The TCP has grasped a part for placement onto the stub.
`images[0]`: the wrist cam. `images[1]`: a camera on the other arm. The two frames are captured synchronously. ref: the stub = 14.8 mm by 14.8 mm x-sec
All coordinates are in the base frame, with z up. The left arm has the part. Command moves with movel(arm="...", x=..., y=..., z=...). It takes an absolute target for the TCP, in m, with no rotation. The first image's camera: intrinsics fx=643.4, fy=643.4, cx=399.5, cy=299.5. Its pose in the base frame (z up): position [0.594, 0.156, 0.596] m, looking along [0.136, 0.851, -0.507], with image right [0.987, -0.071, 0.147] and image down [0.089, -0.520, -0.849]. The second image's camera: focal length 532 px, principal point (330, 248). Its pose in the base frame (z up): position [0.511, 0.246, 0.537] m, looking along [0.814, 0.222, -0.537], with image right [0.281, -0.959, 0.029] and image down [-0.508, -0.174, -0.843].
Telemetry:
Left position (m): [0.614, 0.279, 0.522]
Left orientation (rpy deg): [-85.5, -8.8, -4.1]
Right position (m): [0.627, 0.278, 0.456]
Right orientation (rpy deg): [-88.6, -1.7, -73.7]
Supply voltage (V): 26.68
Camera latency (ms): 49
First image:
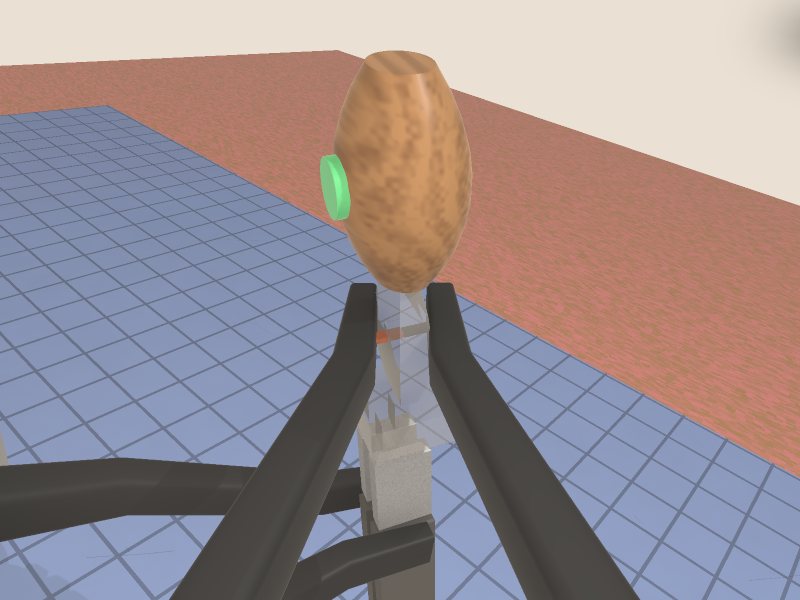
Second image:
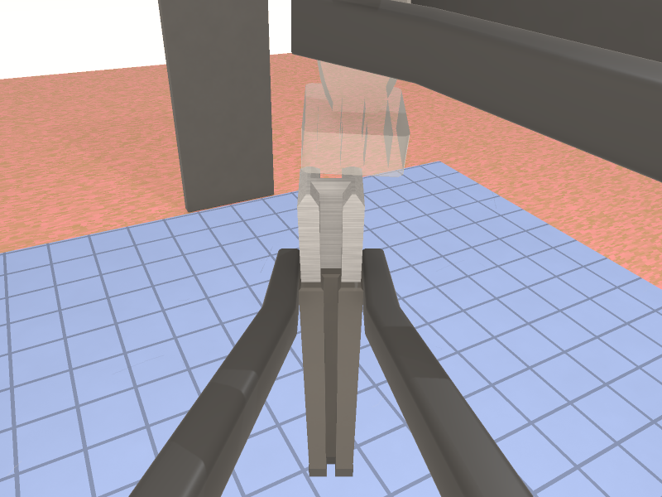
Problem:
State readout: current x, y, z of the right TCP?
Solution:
[0.627, 0.278, 0.456]
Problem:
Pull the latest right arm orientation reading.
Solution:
[-88.6, -1.7, -73.7]
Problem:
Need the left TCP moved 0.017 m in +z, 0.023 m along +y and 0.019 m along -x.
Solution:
movel(arm="left", x=0.595, y=0.302, z=0.539)
